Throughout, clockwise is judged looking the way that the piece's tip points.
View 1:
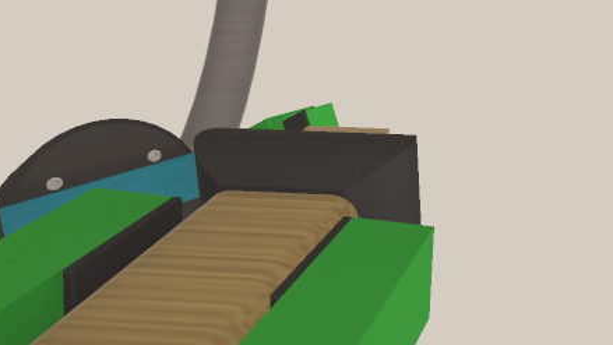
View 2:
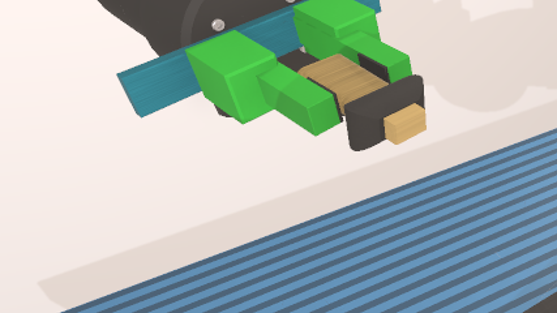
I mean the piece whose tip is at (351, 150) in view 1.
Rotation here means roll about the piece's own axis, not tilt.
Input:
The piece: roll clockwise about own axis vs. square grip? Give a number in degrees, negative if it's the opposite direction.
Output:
-4.3
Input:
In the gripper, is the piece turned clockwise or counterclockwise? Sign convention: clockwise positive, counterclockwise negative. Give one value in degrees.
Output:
-4.3
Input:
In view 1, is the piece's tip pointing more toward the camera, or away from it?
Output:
Away
